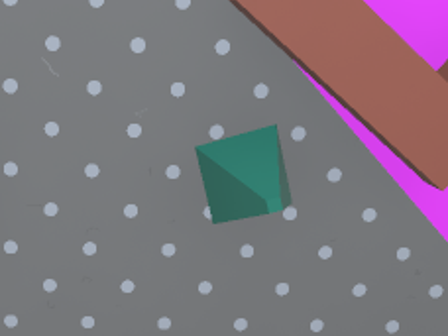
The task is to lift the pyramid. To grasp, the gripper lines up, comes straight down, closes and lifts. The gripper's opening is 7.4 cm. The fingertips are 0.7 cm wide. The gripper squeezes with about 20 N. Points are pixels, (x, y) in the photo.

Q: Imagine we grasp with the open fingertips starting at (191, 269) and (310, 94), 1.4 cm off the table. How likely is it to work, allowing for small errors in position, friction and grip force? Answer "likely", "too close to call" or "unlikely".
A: too close to call
